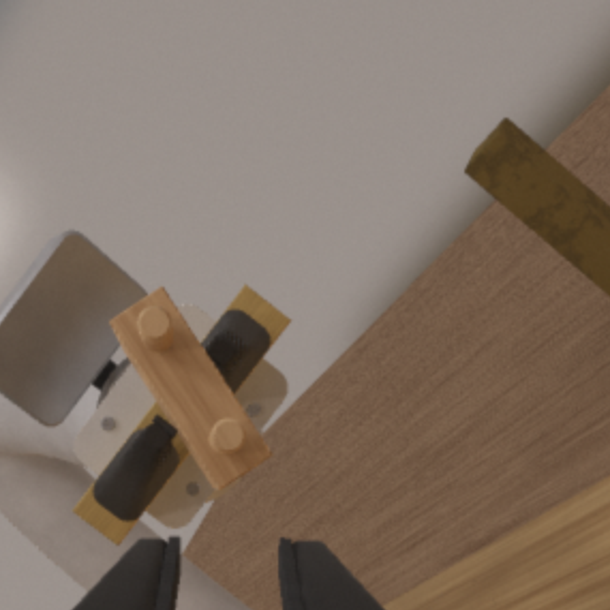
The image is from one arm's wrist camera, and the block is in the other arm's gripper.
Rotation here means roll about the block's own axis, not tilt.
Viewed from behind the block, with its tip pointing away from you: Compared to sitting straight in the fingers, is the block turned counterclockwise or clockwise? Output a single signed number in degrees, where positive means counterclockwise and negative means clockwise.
19
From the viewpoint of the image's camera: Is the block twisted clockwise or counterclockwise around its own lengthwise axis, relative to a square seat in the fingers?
Clockwise
